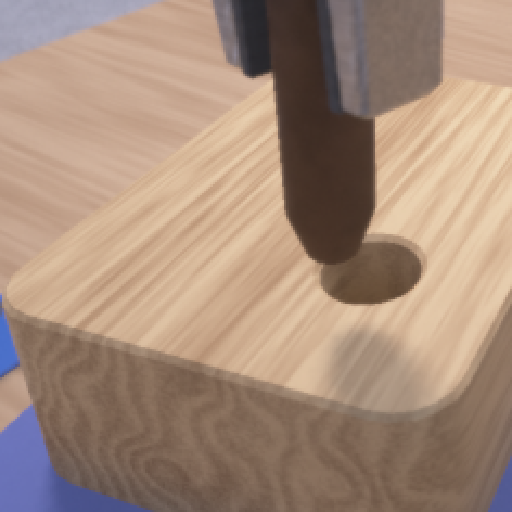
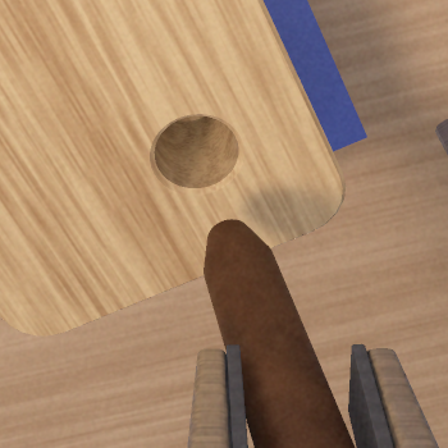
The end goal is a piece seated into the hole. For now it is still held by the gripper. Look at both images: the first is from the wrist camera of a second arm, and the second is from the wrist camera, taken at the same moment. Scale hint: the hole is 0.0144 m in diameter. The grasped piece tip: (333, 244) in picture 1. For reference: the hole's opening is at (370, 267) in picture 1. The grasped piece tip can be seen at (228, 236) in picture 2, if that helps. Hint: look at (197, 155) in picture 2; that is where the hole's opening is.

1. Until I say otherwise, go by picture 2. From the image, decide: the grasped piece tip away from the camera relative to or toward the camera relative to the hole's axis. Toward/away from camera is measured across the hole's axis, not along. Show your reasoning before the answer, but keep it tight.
Picture 2: leading end at (228, 236), hole at (197, 155)
Picture 1: leading end at (333, 244), hole at (370, 267)
Let g be the gap along the axis, d the offset away from picture 2's camera, and s the offset to the right in picture 2
s ≈ 2.7 mm
In picture 2 it looks 13.3 mm out along the axis: 0.55 g + 0.83 d - 0.02 s = 13.3
In picture 1 it looks 3.3 mm out along the axis: 0.79 g - 0.43 d - 0.44 s = 3.3
Solving: g = 10.6 mm, d = 9.1 mm
Answer: Away
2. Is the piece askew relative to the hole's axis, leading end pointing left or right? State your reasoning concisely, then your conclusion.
Leading end at (228, 236)
30 mm back along its center line: (287, 400)
If it were straight, that would be at (259, 396)
The difference has a component of 26.3 px right
At about 8.05 px/mm, that's 26.3 / 8.05 = 3.3 mm
Its rear end leans asin(3.3 / 30) = 6° that way, so its leading end points left
Answer: Left
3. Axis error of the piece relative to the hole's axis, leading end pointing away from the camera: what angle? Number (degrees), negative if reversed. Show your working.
Leading end at (228, 236)
30 mm back along its center line: (287, 400)
If it were straight, that would be at (259, 396)
The difference has a component of 9.7 px away from the camera
At about 5.92 px/mm, that's 9.7 / 5.92 = 1.6 mm
Its rear end leans asin(1.6 / 30) = 3° that way, so its leading end points toward the camera
Answer: -3
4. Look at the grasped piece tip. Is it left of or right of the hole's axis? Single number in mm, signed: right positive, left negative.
2.7
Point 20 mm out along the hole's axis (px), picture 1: (361, 145)
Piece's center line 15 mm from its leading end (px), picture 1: (328, 151)
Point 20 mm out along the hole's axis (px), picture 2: (209, 232)
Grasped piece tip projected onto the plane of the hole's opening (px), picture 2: (220, 196)
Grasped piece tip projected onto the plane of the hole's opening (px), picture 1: (339, 309)
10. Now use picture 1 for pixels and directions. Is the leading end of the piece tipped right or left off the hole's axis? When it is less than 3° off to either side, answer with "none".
none
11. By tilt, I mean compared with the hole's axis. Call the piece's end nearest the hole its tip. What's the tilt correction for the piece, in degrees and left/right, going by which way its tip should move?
2° right
